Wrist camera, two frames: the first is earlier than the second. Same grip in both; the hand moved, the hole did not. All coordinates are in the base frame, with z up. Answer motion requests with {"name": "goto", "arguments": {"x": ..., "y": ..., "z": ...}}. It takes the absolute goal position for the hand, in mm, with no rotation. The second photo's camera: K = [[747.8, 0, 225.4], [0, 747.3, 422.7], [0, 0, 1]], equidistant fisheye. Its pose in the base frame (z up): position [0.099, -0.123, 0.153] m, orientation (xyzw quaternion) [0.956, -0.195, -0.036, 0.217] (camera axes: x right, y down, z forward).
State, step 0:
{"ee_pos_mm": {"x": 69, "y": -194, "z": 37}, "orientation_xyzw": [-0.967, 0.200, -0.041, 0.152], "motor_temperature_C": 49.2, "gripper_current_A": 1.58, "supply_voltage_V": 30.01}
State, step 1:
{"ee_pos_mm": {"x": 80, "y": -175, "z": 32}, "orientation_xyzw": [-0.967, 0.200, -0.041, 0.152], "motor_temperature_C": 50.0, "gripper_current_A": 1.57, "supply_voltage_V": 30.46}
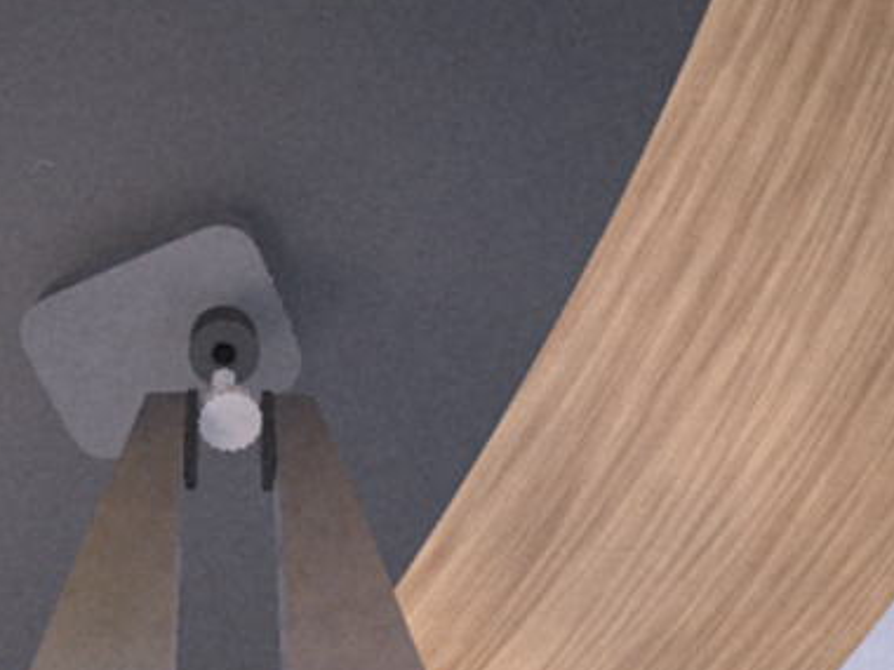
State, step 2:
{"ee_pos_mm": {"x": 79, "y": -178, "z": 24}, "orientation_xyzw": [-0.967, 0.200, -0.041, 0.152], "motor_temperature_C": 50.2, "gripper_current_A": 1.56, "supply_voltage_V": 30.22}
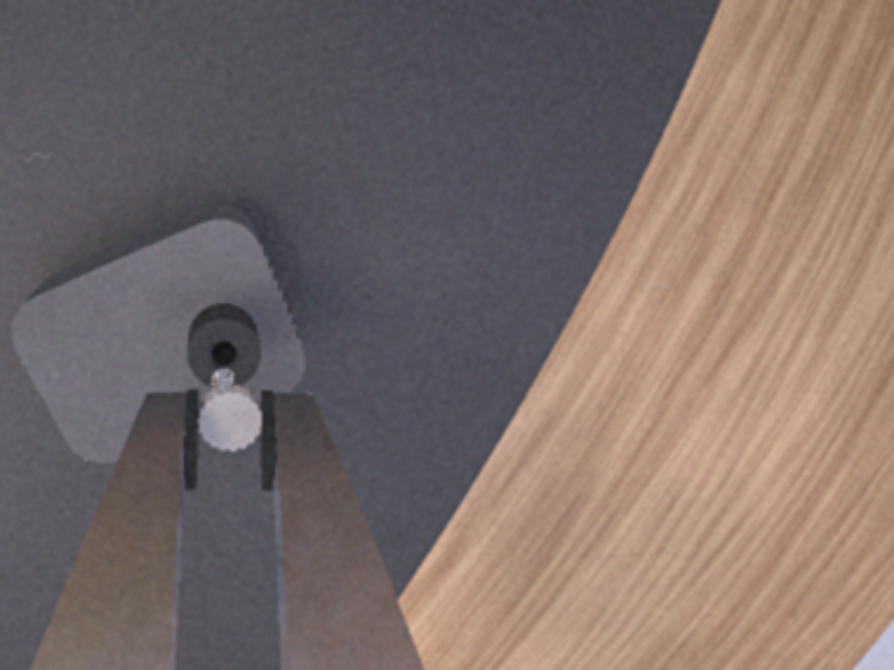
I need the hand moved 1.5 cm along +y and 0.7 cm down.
{"name": "goto", "arguments": {"x": 79, "y": -163, "z": 17}}

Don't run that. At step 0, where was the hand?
{"x": 69, "y": -194, "z": 37}

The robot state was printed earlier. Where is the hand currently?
{"x": 79, "y": -178, "z": 24}
